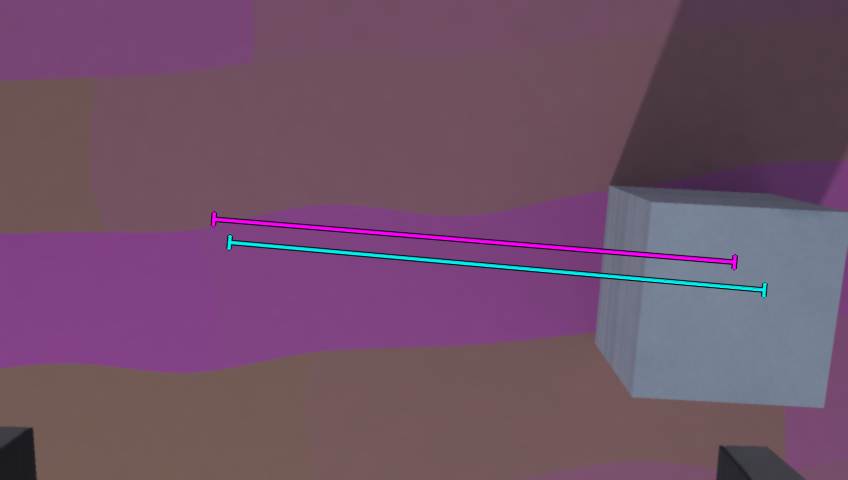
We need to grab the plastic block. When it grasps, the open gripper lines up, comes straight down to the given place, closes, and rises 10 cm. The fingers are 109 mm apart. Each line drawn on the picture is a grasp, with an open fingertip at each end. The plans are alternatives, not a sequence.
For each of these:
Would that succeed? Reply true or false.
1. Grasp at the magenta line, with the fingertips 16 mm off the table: false
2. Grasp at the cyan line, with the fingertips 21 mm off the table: false
